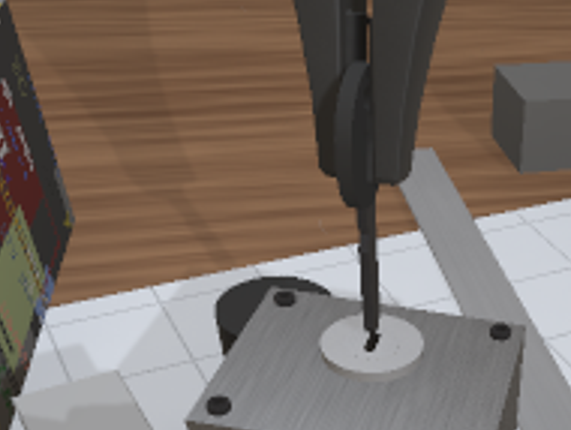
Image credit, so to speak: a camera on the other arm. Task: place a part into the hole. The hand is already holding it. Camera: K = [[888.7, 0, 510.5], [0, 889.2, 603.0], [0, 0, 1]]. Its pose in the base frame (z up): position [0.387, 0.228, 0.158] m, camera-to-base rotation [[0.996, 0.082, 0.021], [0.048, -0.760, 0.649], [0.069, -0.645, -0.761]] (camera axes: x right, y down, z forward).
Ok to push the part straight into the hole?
Yes. It's lined up and straight, so guide it straight in.
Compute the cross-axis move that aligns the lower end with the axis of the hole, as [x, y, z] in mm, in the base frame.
[-0.2, 0.1, 0.0]
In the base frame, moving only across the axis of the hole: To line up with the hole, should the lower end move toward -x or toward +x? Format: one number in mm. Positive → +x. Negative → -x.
0
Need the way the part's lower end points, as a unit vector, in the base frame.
[0.00, 0.00, -1.00]
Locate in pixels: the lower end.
(372, 330)
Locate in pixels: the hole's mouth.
(372, 342)
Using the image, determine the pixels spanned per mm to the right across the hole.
4.3
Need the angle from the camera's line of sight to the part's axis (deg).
57.0°
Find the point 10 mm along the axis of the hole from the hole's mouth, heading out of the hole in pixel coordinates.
(370, 303)
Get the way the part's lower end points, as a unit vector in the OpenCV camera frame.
[-0.07, 0.64, 0.76]
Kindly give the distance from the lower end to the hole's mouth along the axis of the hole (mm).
3 mm
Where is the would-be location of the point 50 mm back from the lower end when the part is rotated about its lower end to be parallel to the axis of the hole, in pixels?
(359, 98)
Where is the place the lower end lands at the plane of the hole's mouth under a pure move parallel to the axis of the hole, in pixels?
(372, 342)
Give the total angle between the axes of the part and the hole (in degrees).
0.1°
